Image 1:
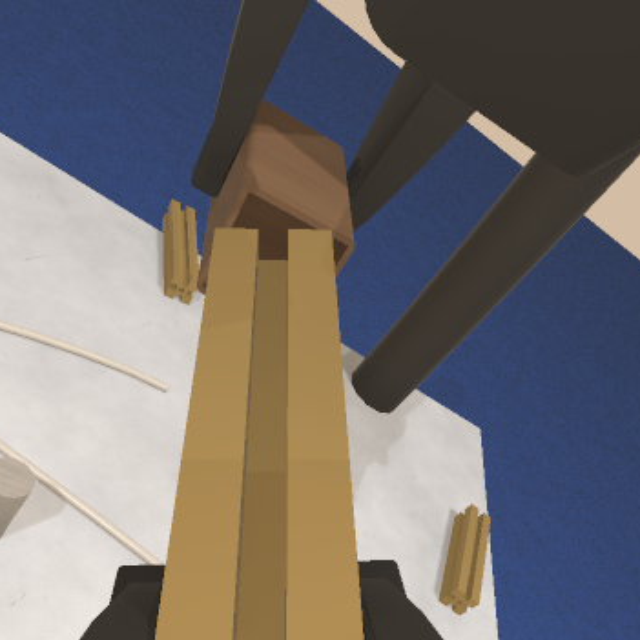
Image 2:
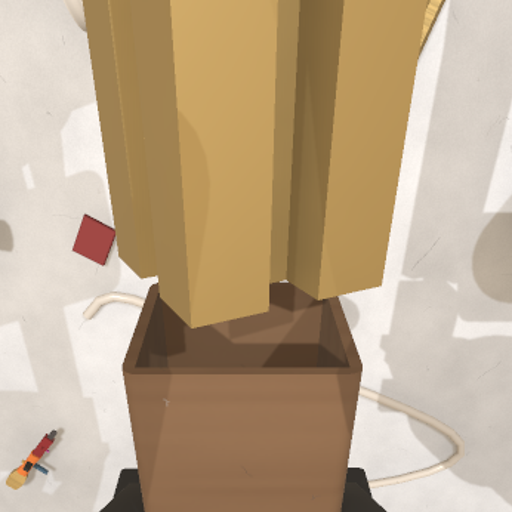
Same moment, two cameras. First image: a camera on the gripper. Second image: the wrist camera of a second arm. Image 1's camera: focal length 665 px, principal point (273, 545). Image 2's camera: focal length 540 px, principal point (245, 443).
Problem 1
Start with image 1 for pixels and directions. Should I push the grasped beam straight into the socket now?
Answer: No. Twist the grasped beam 28 degrees clockwise, as seen from its back end. Then push it straight in.

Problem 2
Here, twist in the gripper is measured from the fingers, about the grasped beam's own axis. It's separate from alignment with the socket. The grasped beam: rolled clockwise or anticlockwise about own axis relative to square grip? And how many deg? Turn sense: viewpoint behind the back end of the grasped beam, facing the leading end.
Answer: 0 degrees
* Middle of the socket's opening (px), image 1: (273, 267)
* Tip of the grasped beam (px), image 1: (273, 283)
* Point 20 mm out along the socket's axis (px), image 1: (271, 328)
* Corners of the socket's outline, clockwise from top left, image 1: (248, 191), (348, 246), (294, 331), (202, 287)
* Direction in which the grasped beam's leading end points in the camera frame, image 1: [0.02, -0.78, 0.62]
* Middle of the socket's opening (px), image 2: (242, 321)
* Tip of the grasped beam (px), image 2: (242, 270)
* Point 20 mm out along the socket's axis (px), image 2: (241, 106)
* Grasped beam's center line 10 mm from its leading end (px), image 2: (242, 162)
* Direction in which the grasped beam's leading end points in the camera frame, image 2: [0.00, 0.79, 0.61]
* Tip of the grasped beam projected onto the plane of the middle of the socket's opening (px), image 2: (242, 321)
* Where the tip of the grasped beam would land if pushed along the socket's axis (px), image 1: (273, 267)
